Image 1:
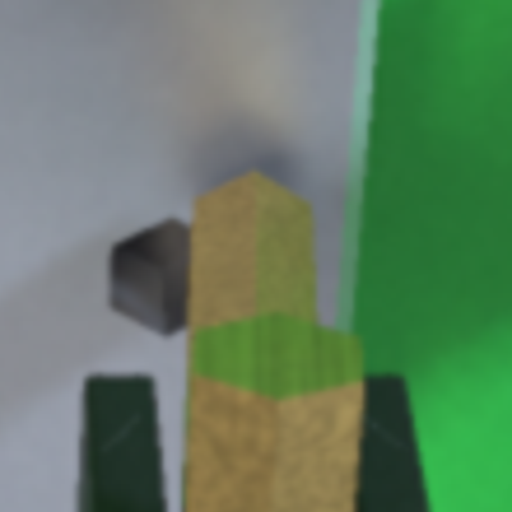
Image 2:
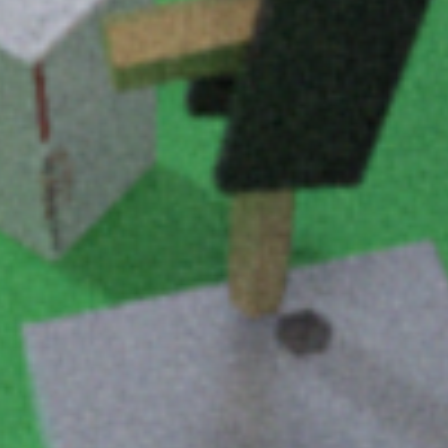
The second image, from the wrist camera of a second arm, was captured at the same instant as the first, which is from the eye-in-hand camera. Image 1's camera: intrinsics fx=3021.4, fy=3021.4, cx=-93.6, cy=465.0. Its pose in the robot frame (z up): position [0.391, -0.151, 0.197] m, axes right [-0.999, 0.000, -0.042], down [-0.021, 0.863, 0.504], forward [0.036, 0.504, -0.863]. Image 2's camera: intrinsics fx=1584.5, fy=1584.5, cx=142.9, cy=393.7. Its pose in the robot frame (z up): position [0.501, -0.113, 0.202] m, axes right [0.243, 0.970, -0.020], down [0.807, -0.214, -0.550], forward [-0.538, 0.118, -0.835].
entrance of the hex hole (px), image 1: [168, 278]
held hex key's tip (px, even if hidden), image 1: [250, 229]
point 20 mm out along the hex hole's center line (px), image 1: [180, 430]
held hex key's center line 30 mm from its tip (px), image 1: [251, 463]
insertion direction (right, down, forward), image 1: [0.04, -0.50, 0.86]
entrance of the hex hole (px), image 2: [304, 332]
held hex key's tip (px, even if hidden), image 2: [257, 296]
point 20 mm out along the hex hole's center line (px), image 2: [314, 242]
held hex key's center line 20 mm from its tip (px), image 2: [263, 208]
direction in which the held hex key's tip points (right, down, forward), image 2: [0.02, 0.50, 0.86]
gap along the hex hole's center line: 4 mm
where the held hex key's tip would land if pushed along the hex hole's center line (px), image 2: [255, 314]
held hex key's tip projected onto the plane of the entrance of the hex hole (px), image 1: [246, 199]
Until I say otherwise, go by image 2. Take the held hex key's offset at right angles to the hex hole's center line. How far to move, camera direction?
2 mm toward the camera.
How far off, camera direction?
2 mm too far from the camera.
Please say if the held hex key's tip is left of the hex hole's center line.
yes
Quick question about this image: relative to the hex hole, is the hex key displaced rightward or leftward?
It's displaced leftward.
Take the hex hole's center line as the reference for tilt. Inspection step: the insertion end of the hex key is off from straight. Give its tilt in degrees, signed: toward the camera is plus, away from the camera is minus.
-3°
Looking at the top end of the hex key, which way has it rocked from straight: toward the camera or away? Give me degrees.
Toward the camera, 3°
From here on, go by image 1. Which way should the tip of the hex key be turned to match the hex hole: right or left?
Left
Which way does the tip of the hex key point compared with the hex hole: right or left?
Right
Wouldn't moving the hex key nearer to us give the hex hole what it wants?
No
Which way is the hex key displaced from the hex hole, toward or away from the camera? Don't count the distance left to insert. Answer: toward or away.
toward
